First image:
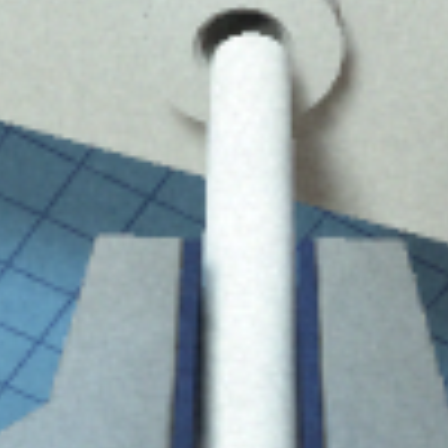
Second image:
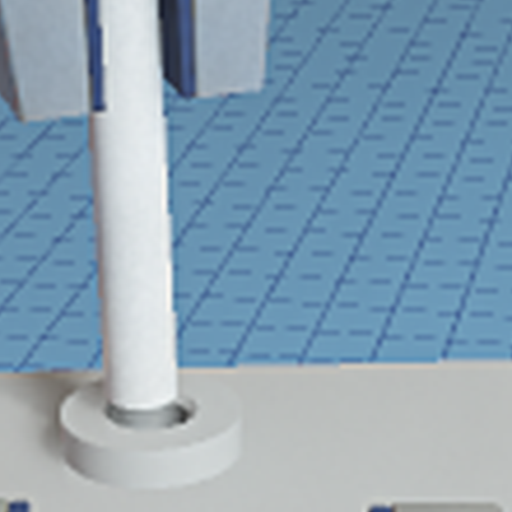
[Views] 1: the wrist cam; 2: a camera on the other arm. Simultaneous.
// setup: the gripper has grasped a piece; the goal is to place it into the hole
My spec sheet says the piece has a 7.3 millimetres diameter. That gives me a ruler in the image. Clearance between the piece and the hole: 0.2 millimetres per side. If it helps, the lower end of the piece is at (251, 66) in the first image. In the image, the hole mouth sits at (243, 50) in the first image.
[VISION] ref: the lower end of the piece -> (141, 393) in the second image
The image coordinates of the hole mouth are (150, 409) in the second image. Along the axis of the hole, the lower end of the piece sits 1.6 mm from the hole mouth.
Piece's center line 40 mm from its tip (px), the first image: (248, 379)
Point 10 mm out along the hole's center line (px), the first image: (241, 114)
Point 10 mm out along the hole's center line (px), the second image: (146, 318)
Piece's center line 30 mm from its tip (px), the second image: (125, 107)
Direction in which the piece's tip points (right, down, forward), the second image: [0.06, 0.90, 0.42]
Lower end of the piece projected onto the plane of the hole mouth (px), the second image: (141, 407)
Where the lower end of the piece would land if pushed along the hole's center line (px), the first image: (251, 56)
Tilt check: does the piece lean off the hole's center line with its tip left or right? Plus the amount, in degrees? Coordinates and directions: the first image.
Left, 0.4°
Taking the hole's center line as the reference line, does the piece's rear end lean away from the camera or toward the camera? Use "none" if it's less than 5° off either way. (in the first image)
none
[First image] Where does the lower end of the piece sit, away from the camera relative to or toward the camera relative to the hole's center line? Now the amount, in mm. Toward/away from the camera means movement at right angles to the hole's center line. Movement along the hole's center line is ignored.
Away, 0.7 mm
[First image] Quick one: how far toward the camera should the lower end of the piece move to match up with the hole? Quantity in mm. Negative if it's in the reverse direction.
0.7
